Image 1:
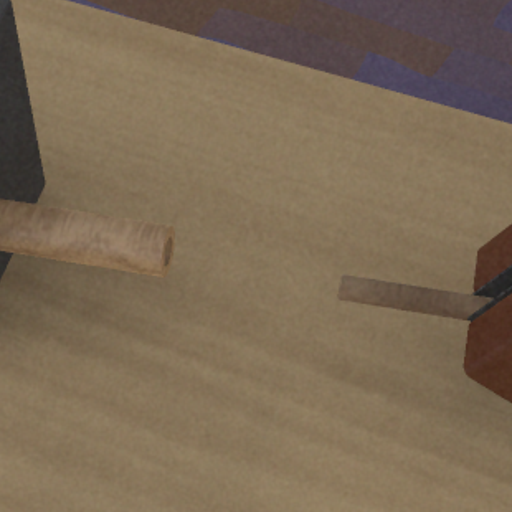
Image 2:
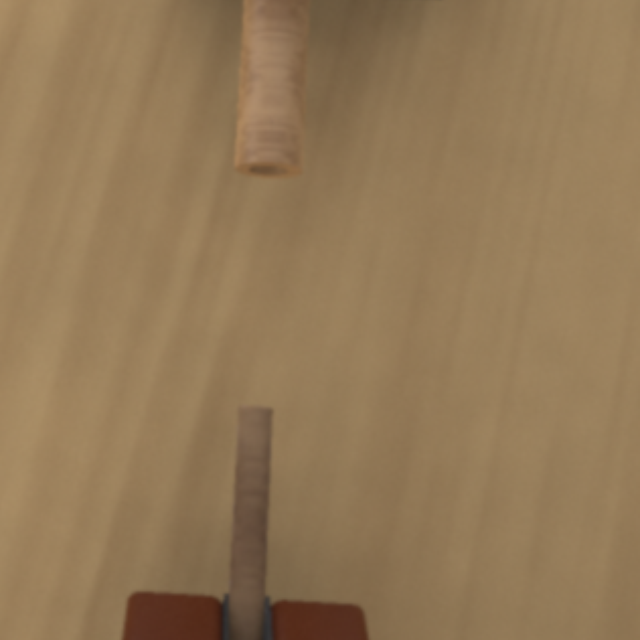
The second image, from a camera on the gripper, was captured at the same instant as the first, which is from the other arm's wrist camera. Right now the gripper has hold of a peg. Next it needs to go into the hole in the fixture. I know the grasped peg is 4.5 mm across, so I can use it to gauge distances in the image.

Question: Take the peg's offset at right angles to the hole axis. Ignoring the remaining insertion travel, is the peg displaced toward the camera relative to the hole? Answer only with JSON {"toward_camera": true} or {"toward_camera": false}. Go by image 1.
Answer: {"toward_camera": false}
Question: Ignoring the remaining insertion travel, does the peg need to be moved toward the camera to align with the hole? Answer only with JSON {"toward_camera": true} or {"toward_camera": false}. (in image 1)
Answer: {"toward_camera": true}
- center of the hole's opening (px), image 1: (168, 251)
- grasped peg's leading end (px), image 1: (339, 286)
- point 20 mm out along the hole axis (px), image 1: (278, 269)
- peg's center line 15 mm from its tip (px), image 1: (426, 300)
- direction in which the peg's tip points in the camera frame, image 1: [-0.97, -0.14, 0.18]
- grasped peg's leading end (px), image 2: (255, 406)
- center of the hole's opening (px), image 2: (268, 170)
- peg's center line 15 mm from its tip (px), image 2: (249, 530)
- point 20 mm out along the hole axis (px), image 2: (261, 319)
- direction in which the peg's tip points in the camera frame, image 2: [0.06, -0.97, 0.24]
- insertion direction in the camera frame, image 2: [0.06, -0.97, 0.24]
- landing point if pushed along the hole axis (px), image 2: (267, 173)
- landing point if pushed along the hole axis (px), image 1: (168, 259)
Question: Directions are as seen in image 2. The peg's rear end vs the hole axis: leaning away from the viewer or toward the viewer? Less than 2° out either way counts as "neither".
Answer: neither
